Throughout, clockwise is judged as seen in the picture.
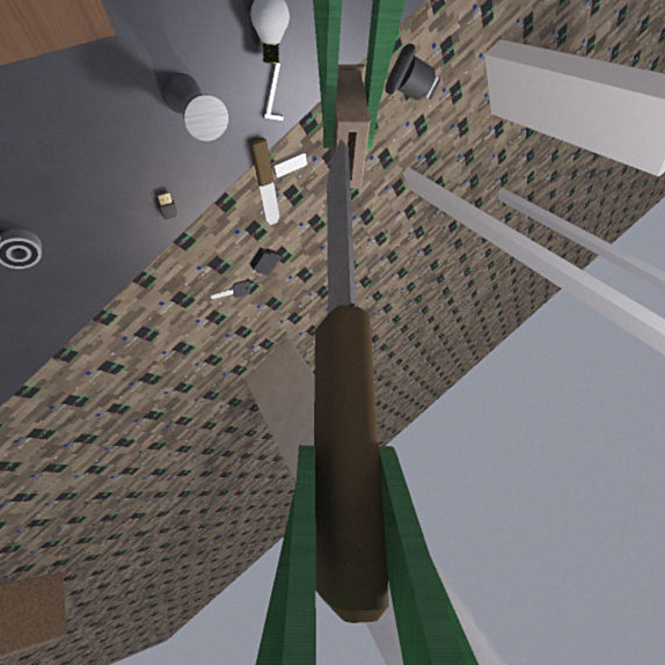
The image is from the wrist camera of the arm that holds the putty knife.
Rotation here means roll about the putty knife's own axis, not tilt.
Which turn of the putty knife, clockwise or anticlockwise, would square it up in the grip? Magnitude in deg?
15° anticlockwise
